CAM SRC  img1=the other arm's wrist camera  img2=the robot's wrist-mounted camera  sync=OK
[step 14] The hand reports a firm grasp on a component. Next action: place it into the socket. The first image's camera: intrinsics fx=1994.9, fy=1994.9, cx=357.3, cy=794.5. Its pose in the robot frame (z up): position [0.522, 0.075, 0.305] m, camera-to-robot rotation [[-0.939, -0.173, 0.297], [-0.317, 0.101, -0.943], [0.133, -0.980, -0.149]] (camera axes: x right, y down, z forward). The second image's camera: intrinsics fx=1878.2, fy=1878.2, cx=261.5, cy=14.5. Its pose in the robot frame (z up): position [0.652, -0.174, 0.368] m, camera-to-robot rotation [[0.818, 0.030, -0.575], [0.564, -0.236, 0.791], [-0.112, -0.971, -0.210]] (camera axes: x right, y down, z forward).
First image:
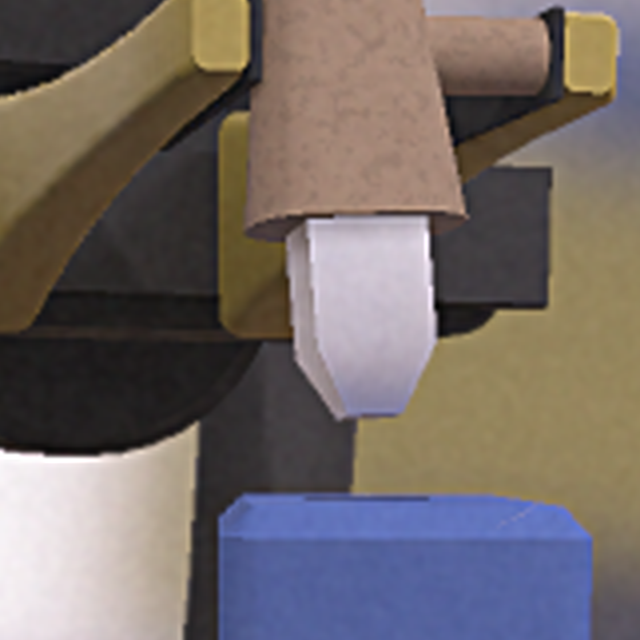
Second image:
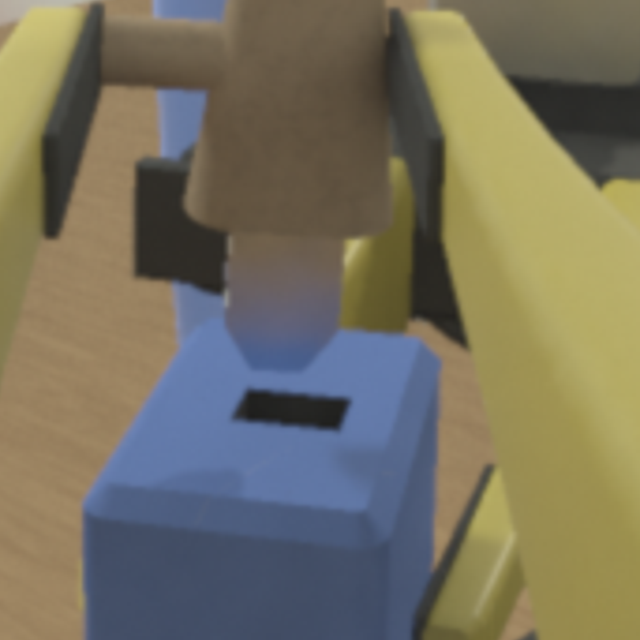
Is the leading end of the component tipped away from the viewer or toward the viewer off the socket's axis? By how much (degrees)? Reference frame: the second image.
Away, 6.6°
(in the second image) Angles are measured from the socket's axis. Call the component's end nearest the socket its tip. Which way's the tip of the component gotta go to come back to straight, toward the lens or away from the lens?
Toward
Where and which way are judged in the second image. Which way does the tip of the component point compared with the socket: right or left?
Left
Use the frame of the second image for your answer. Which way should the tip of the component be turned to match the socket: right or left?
Right
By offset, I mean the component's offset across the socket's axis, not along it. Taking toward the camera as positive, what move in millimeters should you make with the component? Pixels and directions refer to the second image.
-3.9 mm
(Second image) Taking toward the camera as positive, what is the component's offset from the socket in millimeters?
3.9 mm
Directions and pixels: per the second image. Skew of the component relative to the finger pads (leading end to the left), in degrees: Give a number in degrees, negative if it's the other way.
3.2
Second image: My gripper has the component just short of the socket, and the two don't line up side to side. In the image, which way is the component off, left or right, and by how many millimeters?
Left, 1.3 mm
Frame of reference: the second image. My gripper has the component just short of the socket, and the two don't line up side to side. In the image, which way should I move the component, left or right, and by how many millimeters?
Right, 1.3 mm
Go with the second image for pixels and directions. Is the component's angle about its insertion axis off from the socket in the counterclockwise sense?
Yes.
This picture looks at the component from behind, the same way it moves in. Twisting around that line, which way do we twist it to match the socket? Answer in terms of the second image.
Clockwise.
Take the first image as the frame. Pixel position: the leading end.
(370, 416)
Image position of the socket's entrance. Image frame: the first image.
(365, 499)
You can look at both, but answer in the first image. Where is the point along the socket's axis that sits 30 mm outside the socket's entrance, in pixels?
(369, 51)
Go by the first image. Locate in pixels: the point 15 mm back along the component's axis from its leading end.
(353, 204)
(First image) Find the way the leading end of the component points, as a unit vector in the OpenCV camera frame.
[0.08, 0.99, 0.07]
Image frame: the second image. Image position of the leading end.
(276, 362)
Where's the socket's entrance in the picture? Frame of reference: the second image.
(292, 409)
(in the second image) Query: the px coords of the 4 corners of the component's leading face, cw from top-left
(250, 351), (301, 354), (302, 373), (250, 369)
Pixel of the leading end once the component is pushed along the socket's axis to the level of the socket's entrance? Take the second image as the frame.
(275, 430)
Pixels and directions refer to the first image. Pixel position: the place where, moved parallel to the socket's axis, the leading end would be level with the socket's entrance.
(369, 498)
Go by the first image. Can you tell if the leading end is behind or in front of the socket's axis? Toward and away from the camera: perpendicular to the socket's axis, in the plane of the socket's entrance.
Behind
